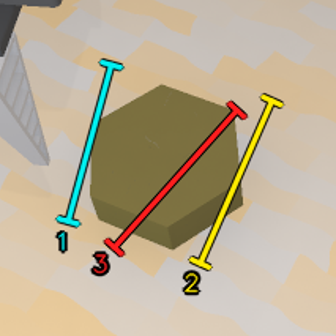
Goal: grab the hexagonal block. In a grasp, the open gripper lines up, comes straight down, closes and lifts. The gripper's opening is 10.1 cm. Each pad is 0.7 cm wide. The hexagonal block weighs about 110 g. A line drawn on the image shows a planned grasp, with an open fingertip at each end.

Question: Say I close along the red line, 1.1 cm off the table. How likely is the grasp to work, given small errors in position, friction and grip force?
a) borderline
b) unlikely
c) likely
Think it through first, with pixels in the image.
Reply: Open fingertips: (114, 247) and (237, 110)
Way in: clear.
The fingers overlap it by 1.4 cm from their tips.
Width at the pads: 7.7 cm
Once gripped, the pads press on it about 10° from head-on.
Weight: about 110 g
Center of mass: (166, 164), 0.9 cm horizontally from the middle of where it's gripped
The pads can hold that.
Answer: c
